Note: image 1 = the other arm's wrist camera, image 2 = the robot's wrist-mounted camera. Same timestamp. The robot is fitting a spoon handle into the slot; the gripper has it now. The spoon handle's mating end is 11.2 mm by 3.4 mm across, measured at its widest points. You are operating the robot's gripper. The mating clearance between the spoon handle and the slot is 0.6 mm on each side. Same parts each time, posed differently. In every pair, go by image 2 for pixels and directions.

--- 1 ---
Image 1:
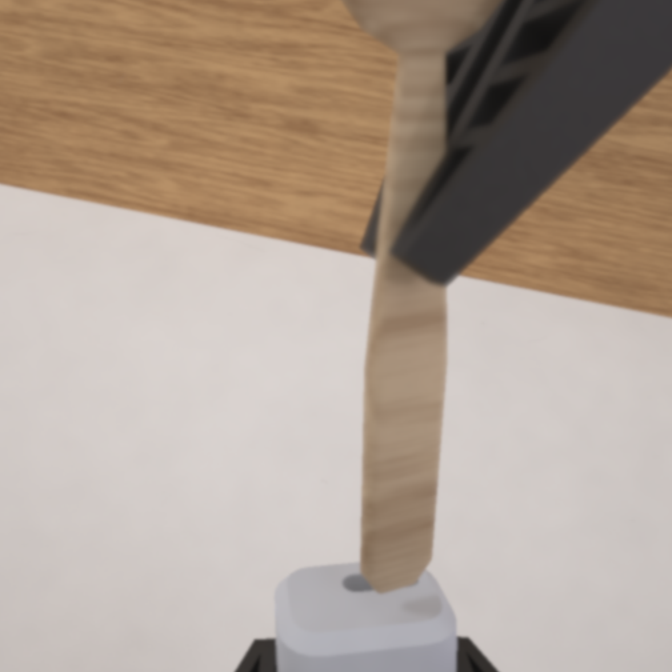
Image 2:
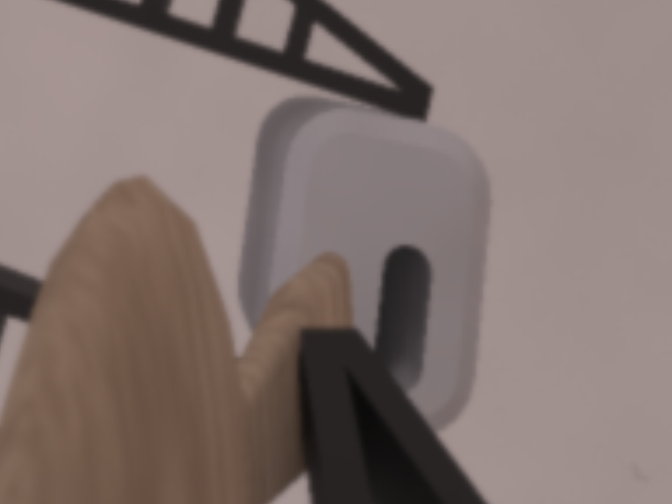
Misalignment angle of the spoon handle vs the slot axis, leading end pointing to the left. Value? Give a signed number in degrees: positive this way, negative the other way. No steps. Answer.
-12
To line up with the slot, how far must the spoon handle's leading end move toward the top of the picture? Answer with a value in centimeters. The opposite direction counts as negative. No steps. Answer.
-0.05
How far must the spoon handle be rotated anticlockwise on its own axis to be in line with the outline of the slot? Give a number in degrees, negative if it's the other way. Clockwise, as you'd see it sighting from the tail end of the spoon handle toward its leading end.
-12
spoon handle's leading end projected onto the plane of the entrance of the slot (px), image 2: (332, 311)
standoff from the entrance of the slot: 0.37 cm

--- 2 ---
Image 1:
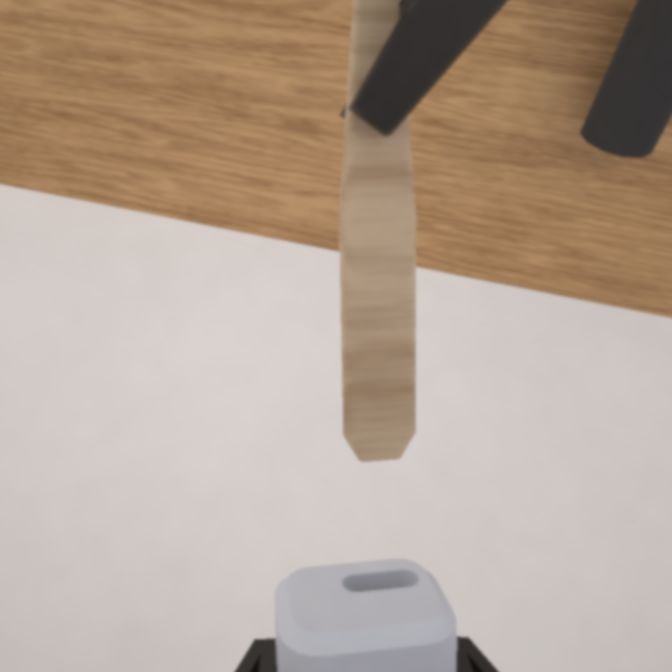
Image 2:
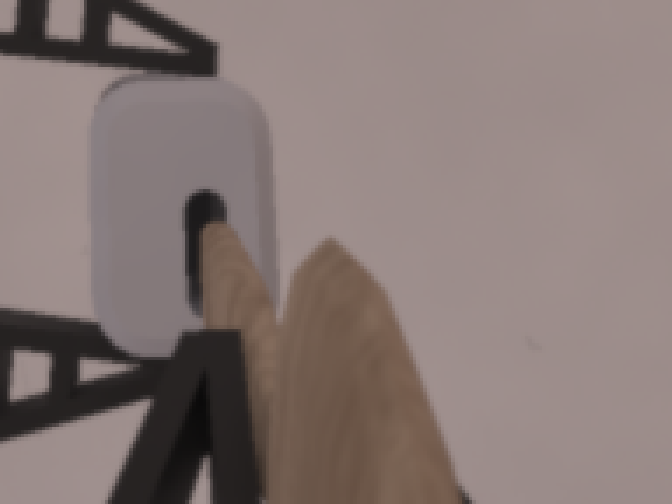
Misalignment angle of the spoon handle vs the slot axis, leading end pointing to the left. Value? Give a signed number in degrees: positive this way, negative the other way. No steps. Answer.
0
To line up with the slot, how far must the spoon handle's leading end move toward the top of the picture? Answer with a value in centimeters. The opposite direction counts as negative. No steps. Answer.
0.00
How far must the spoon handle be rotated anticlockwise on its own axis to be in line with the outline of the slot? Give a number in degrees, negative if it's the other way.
0
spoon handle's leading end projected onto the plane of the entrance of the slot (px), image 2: (207, 254)
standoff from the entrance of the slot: 2.05 cm

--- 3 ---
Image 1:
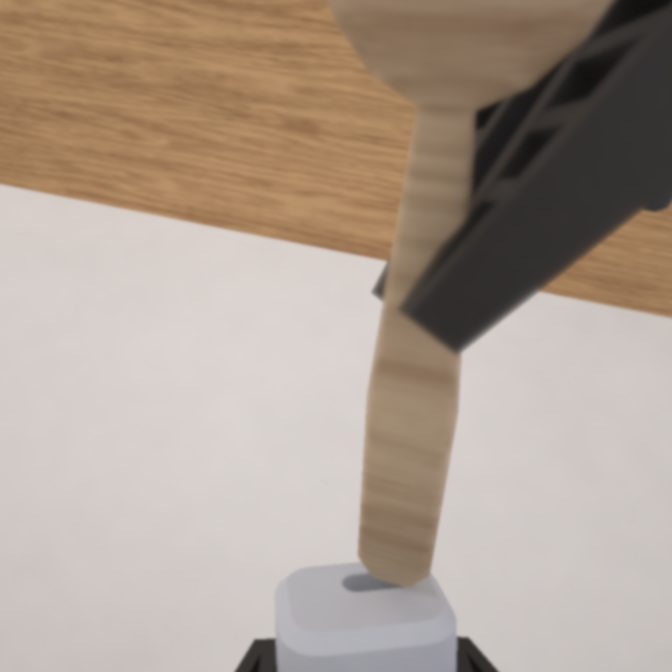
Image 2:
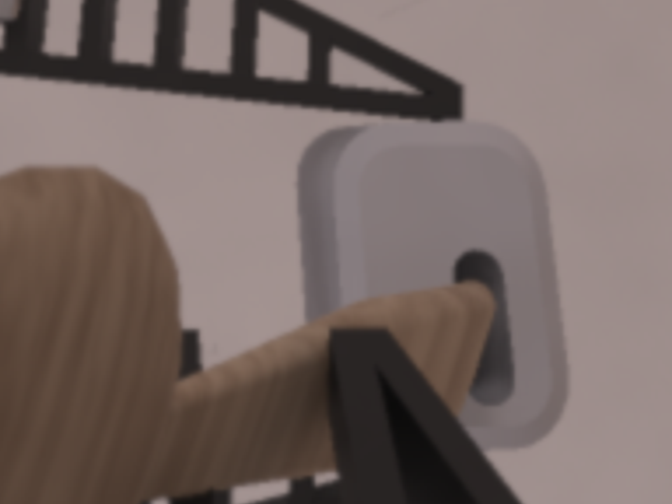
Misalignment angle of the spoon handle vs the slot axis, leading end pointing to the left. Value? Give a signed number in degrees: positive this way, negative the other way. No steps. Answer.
-24
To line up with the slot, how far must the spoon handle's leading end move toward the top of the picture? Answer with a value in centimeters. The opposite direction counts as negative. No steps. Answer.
0.14
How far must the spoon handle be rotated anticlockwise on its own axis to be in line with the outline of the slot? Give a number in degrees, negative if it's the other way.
26
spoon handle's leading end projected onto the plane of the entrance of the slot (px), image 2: (466, 344)
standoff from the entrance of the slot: 0.16 cm

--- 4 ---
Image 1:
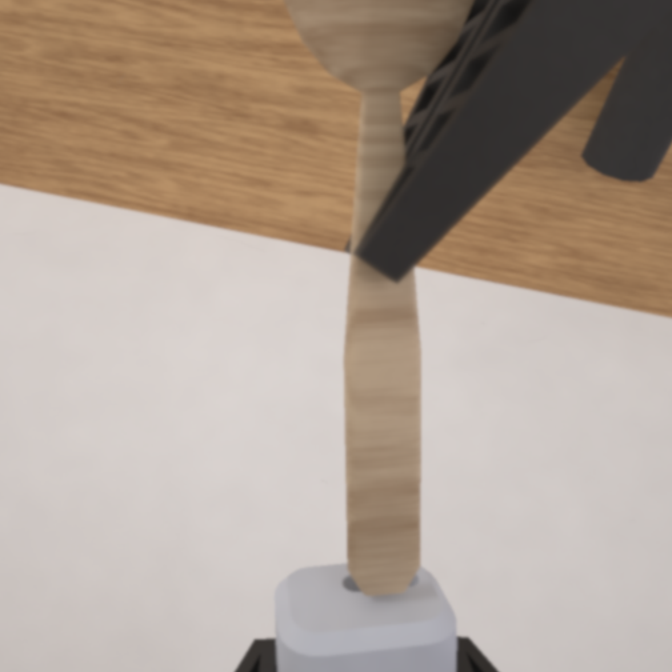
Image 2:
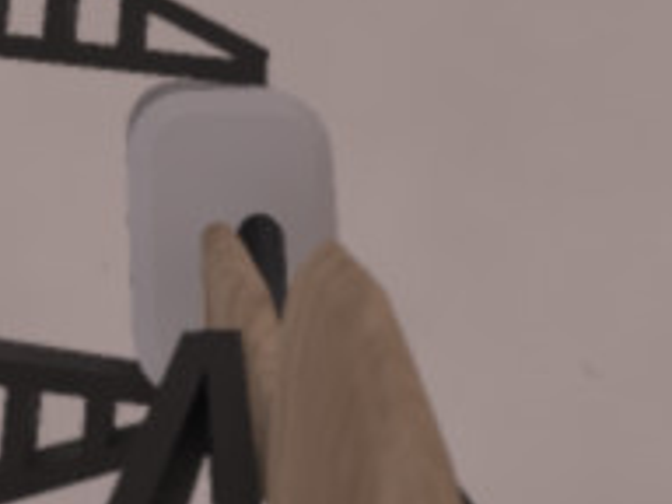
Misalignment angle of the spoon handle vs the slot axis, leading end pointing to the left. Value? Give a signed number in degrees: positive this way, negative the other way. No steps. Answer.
0
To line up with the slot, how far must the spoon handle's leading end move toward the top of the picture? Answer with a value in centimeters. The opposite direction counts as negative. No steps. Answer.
-0.04
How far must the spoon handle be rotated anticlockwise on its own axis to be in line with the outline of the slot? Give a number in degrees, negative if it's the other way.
0
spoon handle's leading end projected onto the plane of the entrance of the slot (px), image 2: (218, 282)
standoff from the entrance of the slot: 0.12 cm

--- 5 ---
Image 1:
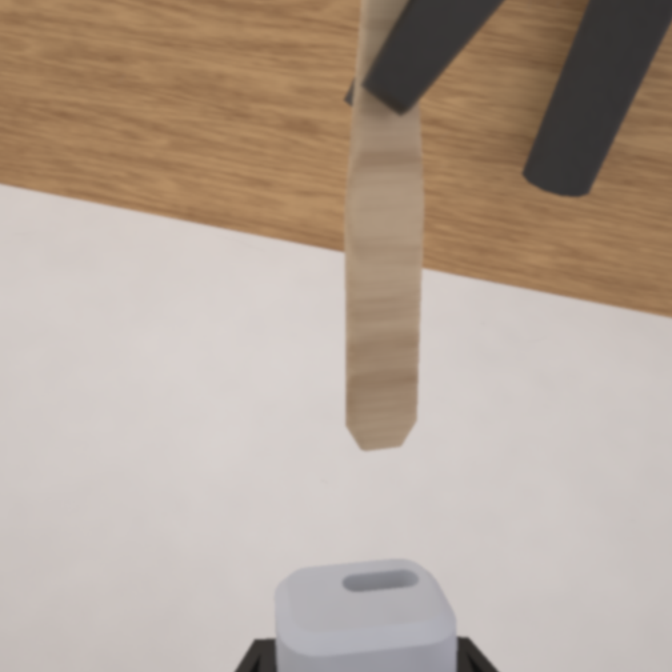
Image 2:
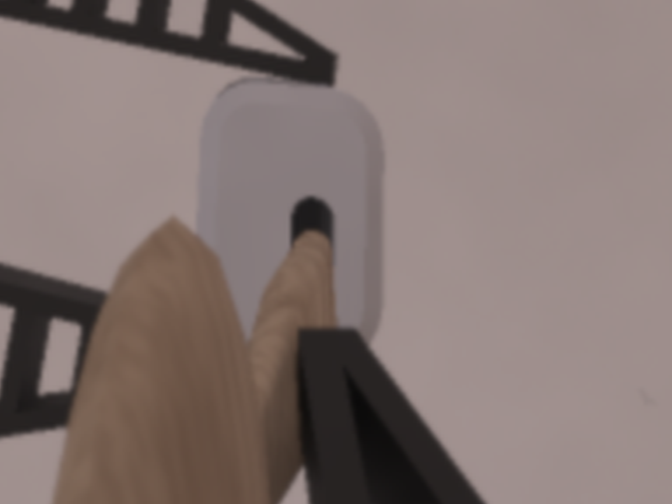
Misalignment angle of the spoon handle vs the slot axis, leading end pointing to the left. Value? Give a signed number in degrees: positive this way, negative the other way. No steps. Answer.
-5
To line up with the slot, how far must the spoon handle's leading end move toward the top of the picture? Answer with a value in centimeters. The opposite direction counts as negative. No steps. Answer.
0.02
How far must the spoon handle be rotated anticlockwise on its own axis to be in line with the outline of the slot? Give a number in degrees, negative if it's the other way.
-5
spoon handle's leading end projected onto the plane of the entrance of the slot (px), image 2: (310, 262)
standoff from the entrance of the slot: 2.25 cm

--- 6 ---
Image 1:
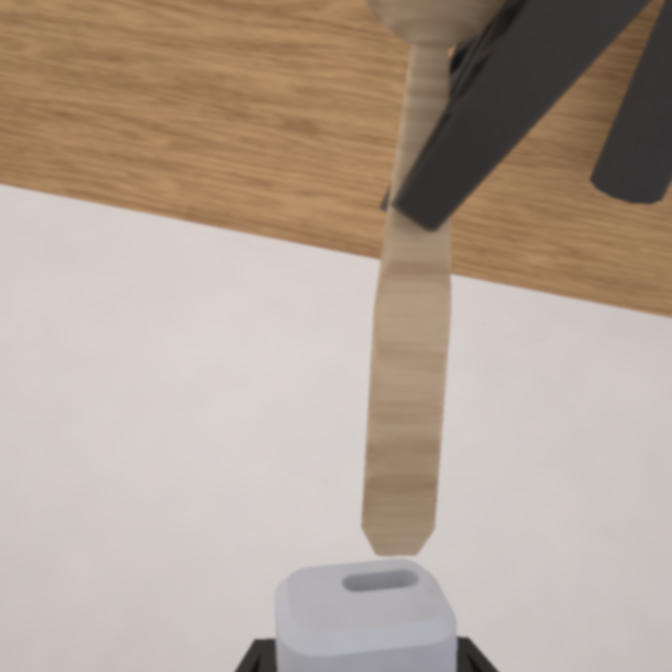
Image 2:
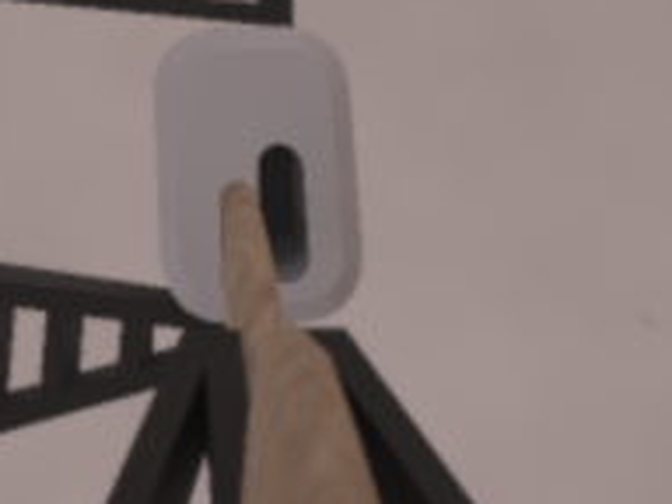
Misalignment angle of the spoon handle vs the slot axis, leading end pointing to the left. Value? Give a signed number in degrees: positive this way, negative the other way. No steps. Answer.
2
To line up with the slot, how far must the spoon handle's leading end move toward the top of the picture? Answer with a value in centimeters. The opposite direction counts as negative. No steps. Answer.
0.15
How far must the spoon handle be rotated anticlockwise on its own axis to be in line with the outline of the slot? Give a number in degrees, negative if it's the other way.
0
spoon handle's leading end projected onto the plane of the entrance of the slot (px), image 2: (238, 228)
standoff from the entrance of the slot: 0.74 cm
